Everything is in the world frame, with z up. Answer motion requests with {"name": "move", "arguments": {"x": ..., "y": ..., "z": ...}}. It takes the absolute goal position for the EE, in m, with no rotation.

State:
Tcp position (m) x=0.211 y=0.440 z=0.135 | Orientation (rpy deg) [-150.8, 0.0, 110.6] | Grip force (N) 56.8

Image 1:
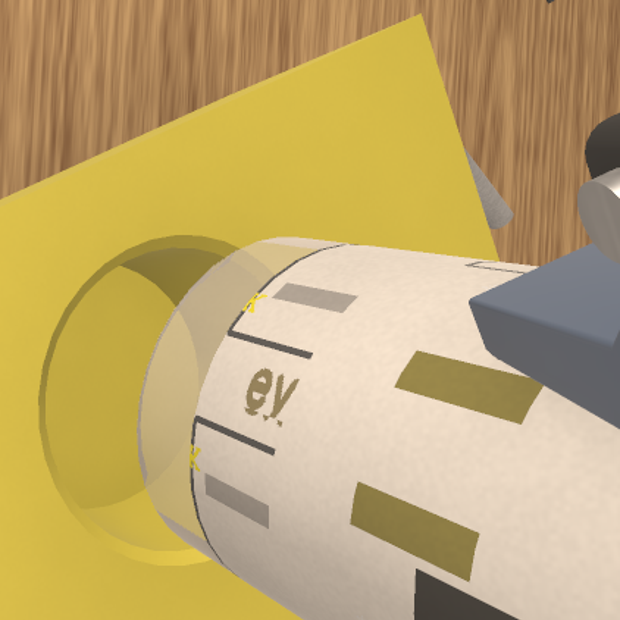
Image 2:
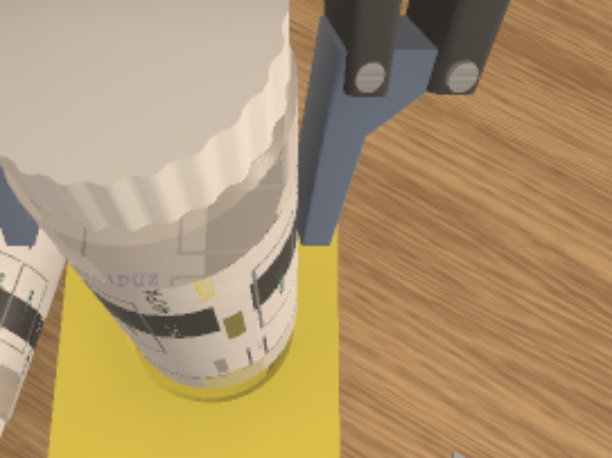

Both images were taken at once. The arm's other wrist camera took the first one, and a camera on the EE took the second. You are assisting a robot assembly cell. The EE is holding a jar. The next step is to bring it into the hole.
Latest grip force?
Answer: 56.8 N
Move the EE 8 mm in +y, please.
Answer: {"name": "move", "arguments": {"x": 0.211, "y": 0.448, "z": 0.135}}
